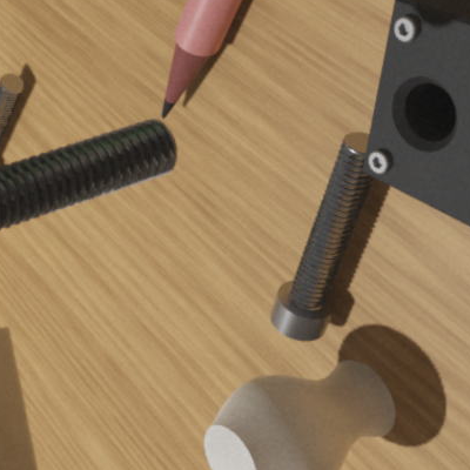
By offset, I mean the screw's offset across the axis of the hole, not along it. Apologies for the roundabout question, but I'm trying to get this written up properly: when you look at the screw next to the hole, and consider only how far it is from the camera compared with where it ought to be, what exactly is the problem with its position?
It's too far from the camera
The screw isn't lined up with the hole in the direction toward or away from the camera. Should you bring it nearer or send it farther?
Nearer
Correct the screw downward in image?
Yes
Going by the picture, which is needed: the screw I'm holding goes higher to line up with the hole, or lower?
lower
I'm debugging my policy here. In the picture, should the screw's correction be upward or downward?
Downward
